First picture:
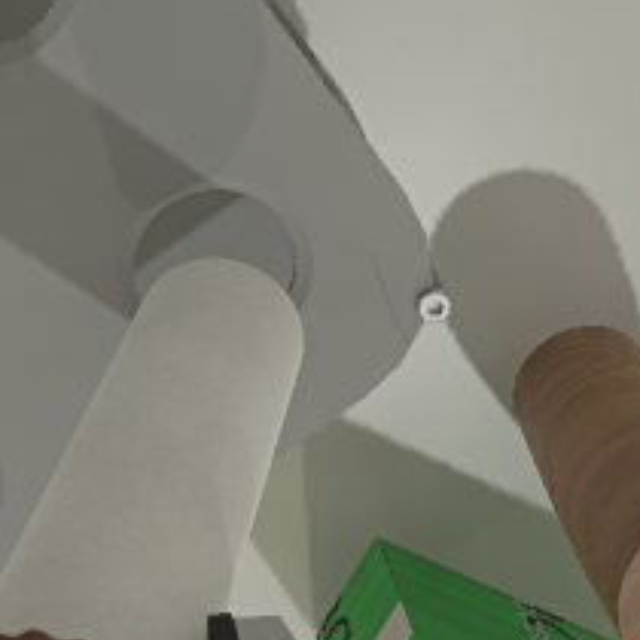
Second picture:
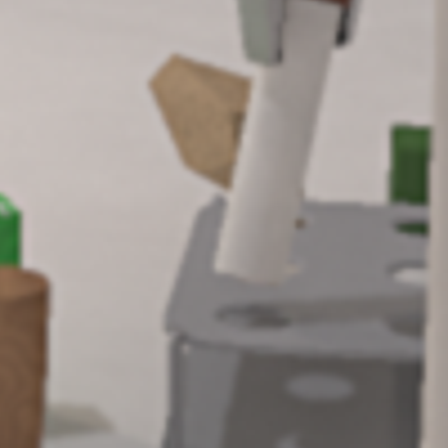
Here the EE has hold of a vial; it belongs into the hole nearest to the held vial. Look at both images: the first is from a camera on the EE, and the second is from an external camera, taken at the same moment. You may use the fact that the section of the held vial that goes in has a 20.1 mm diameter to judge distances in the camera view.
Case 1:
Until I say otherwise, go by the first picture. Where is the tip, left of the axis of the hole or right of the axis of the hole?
left
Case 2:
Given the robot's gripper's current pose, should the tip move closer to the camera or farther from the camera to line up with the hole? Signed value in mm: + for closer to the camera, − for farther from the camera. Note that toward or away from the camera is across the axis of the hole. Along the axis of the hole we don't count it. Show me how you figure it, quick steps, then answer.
The first picture: tip at (221, 332), hole at (216, 269)
The second picture: tip at (248, 279), hole at (256, 315)
Let g be the gap along the axis, d the offset away from the first picture's camera, and s the offset to the right in the first picture
s ≈ -1.5 mm
In the first picture it looks 7.3 mm out along the axis: 0.4 g + 0.91 d + 0.01 s = 7.3
In the second picture it looks 10.4 mm out along the axis: 0.94 g + 0.13 d - 0.3 s = 10.4
Solving: g = 10.1 mm, d = 3.6 mm
=> 3.6
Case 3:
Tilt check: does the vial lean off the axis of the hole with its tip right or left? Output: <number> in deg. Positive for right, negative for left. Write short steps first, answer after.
Tip at (221, 332)
50 mm back along its center line: (131, 554)
If it were straight, that would be at (285, 557)
The difference has a component of 147.8 px left
At about 10.61 px/mm, that's 147.8 / 10.61 = 13.9 mm
Its rear end leans asin(13.9 / 50) = 16° that way, so its tip points right
=> 16
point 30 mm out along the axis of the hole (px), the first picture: (248, 377)
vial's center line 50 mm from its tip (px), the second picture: (284, 108)
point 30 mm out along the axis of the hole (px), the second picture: (259, 215)
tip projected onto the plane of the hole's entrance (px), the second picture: (247, 312)
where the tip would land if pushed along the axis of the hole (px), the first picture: (211, 298)
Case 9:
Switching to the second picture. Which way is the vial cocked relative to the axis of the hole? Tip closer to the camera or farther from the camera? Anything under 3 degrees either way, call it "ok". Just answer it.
closer
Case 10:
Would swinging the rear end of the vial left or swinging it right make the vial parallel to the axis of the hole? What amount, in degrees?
left, 10 degrees
